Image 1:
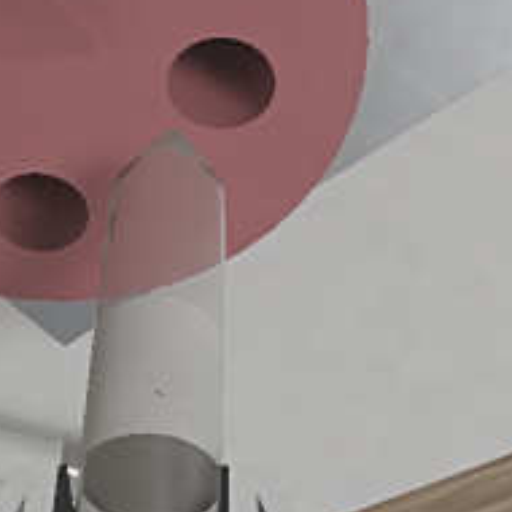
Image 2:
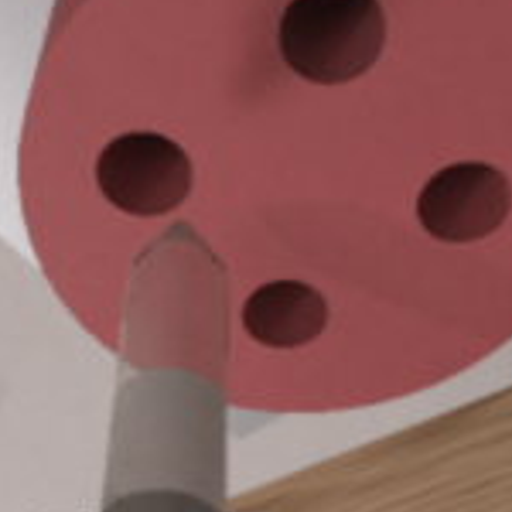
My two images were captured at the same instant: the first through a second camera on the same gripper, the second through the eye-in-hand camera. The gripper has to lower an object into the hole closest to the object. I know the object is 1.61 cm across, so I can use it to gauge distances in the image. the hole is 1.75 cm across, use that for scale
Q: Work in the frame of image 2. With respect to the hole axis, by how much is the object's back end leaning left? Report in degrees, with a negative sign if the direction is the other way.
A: 0

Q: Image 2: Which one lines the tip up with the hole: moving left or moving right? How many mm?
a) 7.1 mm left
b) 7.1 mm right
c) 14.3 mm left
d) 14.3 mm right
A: a

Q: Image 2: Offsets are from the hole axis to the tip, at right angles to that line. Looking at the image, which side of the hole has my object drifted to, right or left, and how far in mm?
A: Right, 7.1 mm

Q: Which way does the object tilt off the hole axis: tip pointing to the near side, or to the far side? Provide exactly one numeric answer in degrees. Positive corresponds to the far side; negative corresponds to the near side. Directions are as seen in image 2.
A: 0

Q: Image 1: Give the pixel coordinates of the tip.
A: [172, 140]

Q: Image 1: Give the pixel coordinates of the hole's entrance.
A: [221, 84]

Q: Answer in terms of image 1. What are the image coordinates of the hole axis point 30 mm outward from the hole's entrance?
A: [219, 197]

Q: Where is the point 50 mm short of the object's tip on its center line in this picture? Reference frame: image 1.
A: [156, 380]

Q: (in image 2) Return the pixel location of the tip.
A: [181, 229]

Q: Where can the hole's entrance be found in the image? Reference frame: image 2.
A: [144, 175]

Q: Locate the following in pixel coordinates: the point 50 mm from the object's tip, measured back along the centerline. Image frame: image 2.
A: [167, 442]

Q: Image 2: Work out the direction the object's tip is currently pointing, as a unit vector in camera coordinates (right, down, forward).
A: [0.00, -0.72, 0.70]

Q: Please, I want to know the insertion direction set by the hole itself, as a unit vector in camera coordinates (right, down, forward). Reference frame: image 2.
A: [0.00, -0.72, 0.70]

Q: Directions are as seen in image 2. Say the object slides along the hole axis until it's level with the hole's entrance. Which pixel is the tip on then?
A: [184, 176]

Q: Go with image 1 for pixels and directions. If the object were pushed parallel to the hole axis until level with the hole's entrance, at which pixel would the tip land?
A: [176, 82]
